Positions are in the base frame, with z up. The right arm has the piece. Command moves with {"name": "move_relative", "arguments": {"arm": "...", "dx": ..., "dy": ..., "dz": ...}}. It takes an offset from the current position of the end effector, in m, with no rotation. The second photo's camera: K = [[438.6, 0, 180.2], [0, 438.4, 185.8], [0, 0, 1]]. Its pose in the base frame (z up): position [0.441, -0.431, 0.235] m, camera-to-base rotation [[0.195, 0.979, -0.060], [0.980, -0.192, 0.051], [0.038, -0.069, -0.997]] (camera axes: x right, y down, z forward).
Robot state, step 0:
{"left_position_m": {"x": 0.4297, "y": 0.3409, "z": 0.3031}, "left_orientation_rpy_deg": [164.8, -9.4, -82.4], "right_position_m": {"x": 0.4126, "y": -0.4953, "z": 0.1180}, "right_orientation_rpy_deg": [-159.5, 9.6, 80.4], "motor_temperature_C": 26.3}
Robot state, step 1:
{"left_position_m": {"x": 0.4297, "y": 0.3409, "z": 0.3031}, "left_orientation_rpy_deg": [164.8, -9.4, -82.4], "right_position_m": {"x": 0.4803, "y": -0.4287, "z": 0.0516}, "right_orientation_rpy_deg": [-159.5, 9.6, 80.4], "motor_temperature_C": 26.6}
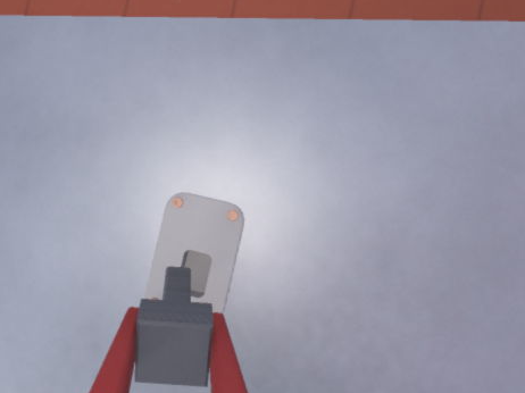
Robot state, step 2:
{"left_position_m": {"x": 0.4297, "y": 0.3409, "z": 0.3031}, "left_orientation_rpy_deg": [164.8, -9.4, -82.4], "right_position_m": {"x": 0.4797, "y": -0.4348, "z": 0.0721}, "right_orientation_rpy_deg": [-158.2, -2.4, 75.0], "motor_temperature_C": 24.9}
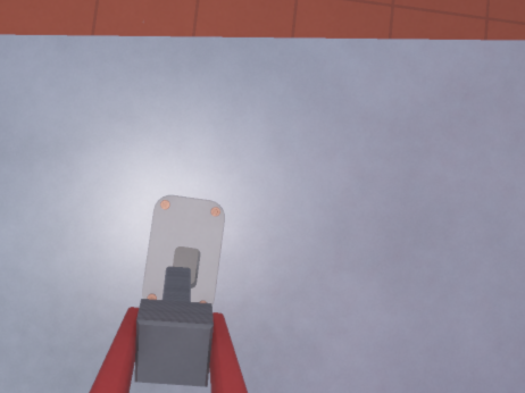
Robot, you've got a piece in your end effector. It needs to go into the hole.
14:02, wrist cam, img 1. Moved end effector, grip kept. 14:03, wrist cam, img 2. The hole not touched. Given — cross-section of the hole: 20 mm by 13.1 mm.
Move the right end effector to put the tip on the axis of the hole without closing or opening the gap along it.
{"name": "move_relative", "arguments": {"arm": "right", "dx": -0.0025, "dy": 0.0056, "dz": 0.0000}}

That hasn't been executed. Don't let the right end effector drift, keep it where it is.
{"name": "move_relative", "arguments": {"arm": "right", "dx": 0.0000, "dy": 0.0000, "dz": 0.0000}}
